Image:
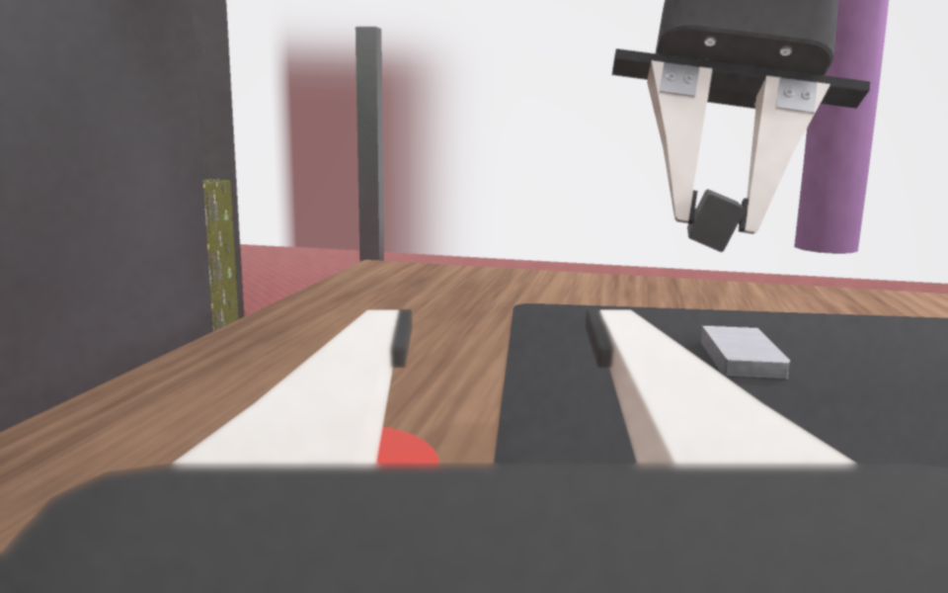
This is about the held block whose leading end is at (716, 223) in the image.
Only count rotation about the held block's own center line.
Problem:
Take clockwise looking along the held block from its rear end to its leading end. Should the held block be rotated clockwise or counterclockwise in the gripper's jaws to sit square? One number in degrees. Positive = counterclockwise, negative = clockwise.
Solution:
-14
